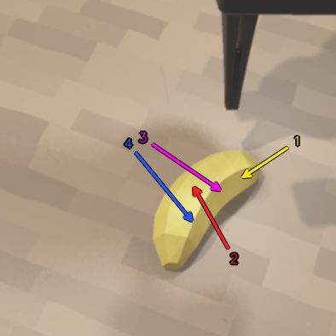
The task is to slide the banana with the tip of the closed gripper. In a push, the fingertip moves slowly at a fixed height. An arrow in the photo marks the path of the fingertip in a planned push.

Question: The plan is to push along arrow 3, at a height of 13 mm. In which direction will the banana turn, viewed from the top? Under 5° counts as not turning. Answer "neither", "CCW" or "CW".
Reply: CW
